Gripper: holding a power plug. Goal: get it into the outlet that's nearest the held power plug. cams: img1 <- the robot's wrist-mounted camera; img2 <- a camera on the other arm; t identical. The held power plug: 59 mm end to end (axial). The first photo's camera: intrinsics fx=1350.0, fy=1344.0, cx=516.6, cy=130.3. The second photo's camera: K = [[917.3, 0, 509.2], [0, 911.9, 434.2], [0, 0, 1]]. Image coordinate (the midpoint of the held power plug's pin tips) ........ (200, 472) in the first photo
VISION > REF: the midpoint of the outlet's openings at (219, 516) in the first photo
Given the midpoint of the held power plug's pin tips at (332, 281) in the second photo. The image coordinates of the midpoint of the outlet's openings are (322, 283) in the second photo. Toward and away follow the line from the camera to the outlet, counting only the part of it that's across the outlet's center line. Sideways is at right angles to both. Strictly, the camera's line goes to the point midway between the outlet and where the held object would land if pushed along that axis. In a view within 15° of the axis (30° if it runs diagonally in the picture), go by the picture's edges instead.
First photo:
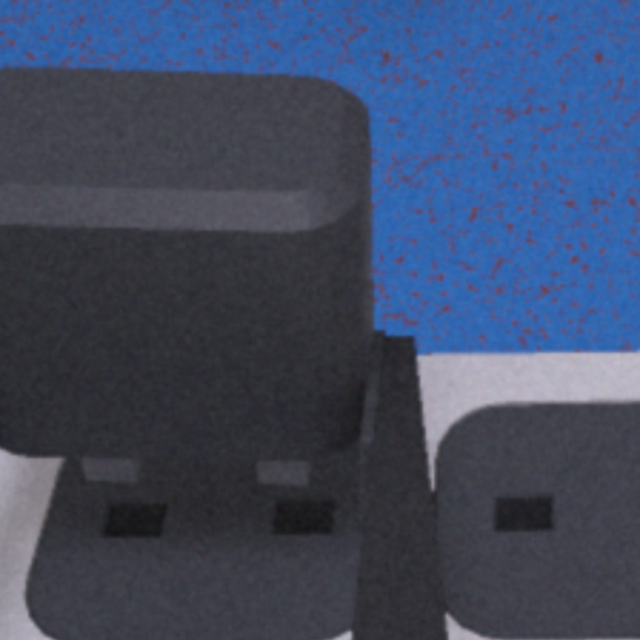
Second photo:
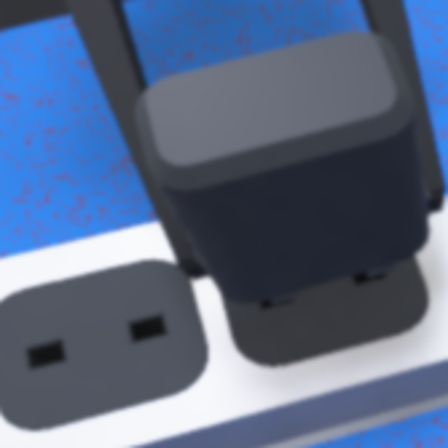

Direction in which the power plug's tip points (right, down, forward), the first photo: [-0.05, 0.77, 0.64]
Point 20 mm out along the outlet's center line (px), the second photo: (310, 233)
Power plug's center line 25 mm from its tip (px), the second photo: (311, 216)

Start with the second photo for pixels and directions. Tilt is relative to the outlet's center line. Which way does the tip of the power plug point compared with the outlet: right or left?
Right

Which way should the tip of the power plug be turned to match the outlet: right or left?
Left
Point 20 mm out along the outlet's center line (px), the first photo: (196, 420)
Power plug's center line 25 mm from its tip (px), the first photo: (180, 345)
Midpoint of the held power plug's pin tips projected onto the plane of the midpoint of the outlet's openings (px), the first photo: (206, 495)

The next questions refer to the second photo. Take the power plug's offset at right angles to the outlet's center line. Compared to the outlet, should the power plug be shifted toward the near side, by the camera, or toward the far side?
Toward the far side, 3.2 mm.

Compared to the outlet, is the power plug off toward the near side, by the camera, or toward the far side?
Toward the near side, 3.2 mm.
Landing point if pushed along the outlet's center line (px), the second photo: (335, 292)

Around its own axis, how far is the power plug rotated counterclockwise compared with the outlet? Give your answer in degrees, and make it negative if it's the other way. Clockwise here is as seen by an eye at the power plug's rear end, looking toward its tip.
0
